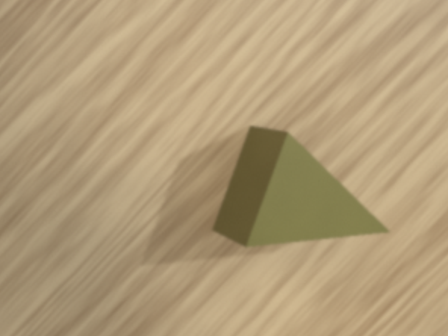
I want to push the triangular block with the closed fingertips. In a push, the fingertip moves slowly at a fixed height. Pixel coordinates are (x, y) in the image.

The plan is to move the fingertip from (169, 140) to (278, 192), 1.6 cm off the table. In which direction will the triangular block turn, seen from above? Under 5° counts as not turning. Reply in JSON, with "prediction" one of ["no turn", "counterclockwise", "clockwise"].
{"prediction": "no turn"}
